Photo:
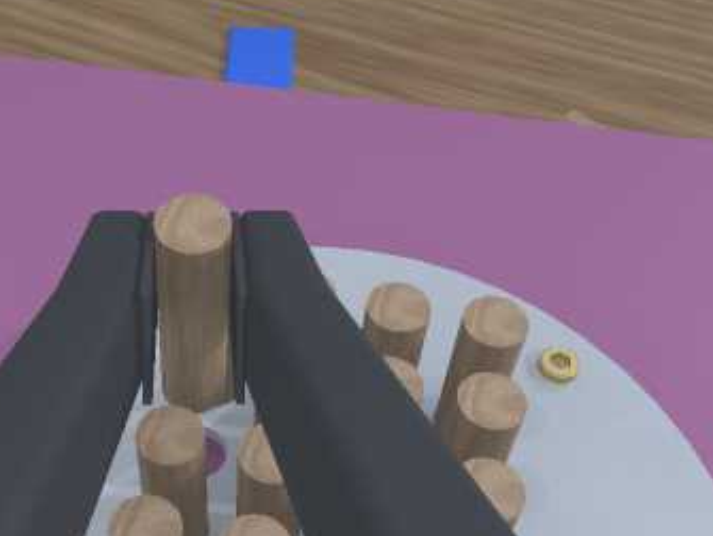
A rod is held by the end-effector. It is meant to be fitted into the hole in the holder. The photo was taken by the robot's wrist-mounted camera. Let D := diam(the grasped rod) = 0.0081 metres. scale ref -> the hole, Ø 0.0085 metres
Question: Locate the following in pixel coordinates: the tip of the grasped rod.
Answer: [193, 385]
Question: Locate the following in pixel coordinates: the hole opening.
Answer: [196, 451]
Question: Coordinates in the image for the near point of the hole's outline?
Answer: [197, 478]
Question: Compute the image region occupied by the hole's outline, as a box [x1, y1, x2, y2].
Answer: [166, 426, 226, 478]
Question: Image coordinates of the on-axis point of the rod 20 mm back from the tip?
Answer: [193, 293]
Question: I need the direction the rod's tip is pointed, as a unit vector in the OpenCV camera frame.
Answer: [0.00, 0.59, 0.81]
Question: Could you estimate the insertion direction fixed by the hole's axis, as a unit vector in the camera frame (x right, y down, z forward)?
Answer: [0.02, 0.64, 0.77]
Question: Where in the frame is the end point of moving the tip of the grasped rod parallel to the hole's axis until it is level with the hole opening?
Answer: [196, 451]
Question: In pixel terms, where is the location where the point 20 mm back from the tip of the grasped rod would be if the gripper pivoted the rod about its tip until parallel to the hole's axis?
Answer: [189, 285]
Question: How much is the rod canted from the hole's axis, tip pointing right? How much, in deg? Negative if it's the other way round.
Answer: -1
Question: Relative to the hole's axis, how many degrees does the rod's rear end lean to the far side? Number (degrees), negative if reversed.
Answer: -3
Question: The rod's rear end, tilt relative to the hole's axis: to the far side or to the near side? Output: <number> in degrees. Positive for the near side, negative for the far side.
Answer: 3
